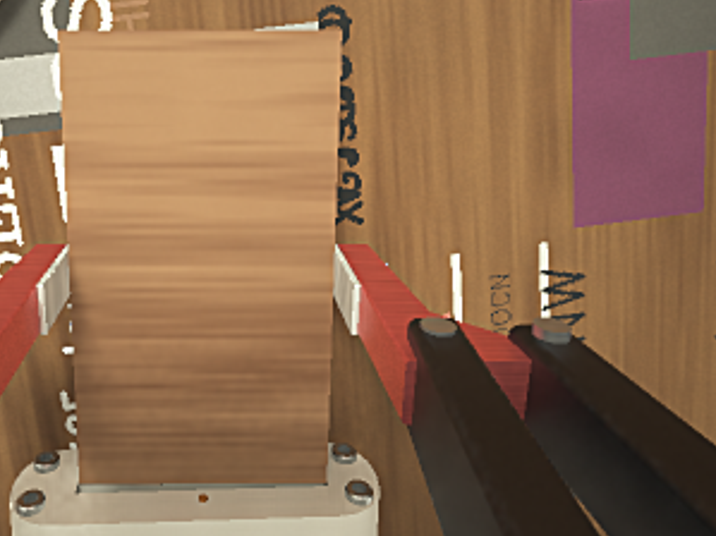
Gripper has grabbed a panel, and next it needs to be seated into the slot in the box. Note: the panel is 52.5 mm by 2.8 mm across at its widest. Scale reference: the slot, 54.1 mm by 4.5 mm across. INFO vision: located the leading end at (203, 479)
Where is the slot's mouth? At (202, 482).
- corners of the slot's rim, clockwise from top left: (79, 479), (323, 471), (328, 485), (75, 493)
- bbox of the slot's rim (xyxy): [75, 471, 328, 493]
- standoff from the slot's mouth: 2 mm
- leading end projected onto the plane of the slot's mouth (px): (203, 487)
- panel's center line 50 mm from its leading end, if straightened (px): (201, 256)

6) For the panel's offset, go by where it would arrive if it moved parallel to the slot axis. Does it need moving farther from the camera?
Yes.

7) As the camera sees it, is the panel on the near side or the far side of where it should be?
the near side

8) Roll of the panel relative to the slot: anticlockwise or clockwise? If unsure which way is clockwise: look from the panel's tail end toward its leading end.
clockwise

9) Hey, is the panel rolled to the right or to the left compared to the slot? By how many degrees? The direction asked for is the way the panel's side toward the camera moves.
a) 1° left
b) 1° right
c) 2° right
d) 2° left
d
